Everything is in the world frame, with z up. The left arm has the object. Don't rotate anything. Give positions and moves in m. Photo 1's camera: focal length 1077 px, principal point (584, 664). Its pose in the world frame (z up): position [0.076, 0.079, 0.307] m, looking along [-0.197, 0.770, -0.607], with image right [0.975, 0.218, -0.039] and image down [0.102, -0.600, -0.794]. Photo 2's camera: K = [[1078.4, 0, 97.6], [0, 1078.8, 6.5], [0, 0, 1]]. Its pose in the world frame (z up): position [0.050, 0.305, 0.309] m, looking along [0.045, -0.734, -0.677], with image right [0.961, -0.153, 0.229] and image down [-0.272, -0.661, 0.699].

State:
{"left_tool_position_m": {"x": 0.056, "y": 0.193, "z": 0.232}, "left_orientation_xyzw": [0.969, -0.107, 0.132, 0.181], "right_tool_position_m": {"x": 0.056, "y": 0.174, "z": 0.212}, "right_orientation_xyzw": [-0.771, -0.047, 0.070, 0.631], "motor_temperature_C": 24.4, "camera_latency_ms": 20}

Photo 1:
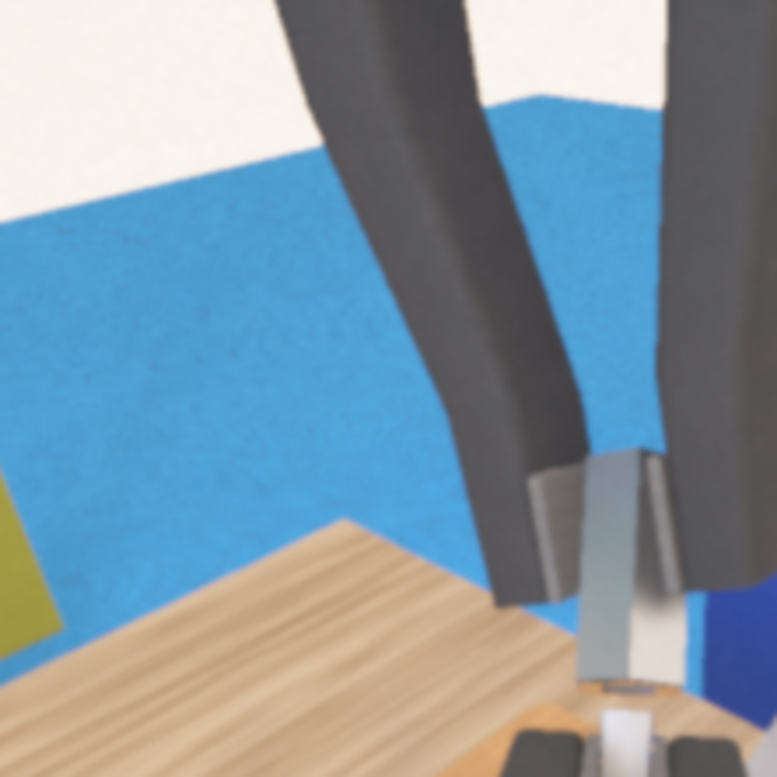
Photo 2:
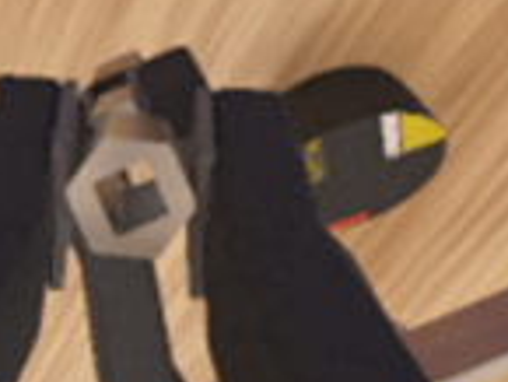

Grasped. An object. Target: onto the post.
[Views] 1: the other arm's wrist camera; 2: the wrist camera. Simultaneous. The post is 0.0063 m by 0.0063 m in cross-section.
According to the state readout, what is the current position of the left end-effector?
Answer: {"x": 0.056, "y": 0.193, "z": 0.232}
